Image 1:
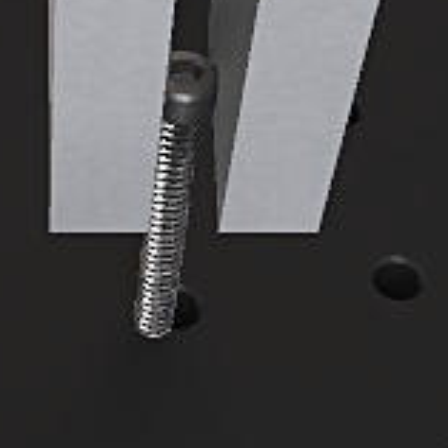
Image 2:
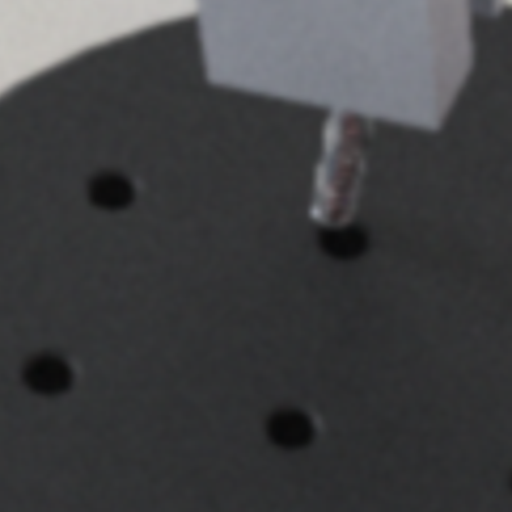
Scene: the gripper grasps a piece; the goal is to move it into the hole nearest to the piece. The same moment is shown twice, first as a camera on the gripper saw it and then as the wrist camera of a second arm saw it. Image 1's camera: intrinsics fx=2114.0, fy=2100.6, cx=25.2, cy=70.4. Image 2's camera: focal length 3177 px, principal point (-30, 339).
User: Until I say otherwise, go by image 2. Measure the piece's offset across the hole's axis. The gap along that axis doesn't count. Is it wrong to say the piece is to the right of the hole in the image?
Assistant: Yes
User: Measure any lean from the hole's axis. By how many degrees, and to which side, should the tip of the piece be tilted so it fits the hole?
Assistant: 3° to the right
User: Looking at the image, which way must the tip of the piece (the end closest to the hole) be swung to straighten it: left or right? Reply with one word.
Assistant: right
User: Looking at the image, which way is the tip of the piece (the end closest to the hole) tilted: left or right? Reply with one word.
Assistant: left
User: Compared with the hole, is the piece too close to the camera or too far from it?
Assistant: Too far
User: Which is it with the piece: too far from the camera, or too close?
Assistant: Too far from the camera, 2.2 mm.
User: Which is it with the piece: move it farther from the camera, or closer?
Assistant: Move it closer to the camera, 2.2 mm.
